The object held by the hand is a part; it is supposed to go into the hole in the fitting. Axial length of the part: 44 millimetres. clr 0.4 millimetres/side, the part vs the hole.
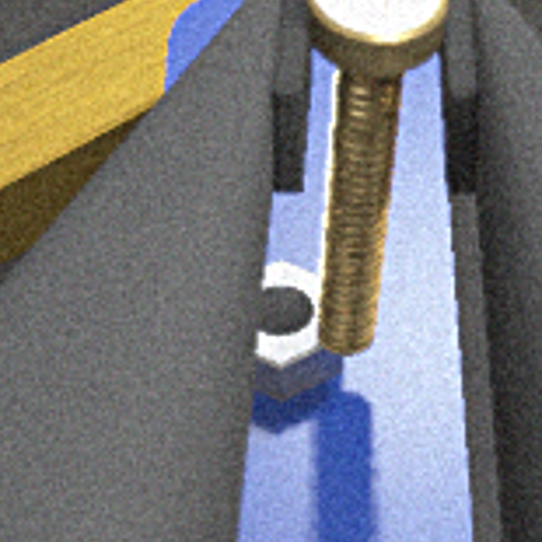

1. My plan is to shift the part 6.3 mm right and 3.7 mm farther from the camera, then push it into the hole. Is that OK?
No. That move goes the wrong way. Tilt the part's top 4° left and 2° farther from the camera, pivoting on its leading end. Move the part 6.3 mm left and 3.7 mm farther from the camera. Then guide it straight in.
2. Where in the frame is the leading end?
[345, 334]
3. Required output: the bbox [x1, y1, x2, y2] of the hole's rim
[245, 284, 314, 336]
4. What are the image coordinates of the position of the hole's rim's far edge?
[279, 284]
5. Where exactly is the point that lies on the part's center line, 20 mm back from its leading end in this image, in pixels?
[358, 192]
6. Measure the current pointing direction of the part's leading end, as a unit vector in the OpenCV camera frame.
[-0.06, 0.70, 0.71]
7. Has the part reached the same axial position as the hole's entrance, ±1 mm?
Yes
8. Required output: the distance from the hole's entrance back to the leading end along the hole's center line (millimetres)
0.4
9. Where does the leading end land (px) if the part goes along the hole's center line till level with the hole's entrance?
[345, 336]
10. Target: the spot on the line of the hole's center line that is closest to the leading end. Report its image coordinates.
[279, 307]
